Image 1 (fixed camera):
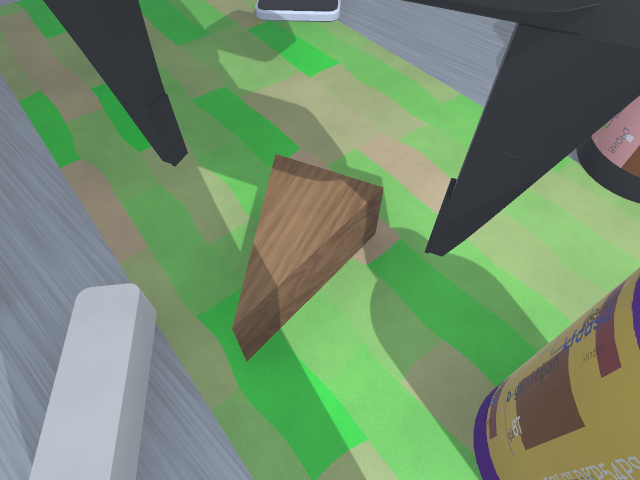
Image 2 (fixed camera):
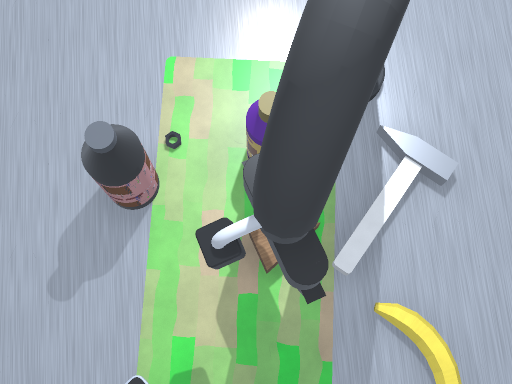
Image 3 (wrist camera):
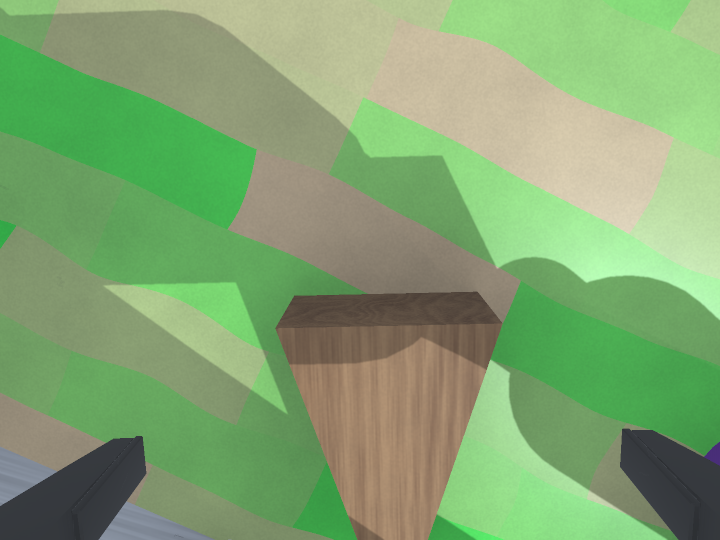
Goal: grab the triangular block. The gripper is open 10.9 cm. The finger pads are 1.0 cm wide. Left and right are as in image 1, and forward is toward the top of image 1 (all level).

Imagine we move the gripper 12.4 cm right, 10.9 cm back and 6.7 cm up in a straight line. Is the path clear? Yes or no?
No
